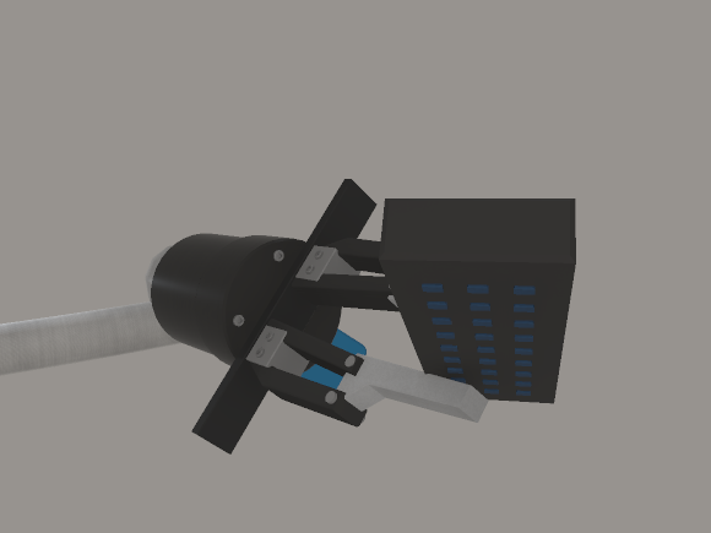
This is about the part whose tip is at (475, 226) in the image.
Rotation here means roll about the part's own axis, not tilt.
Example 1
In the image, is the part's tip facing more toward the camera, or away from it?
toward
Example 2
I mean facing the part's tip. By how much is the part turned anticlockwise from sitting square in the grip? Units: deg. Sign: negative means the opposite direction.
+23
